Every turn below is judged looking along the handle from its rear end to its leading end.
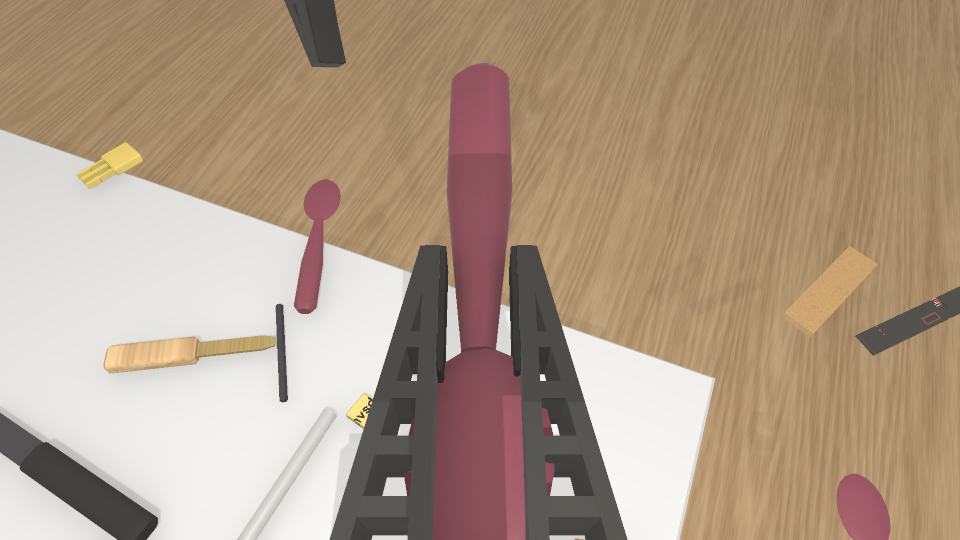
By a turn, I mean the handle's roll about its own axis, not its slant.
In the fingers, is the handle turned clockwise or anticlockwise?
Anticlockwise
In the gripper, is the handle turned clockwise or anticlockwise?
Anticlockwise
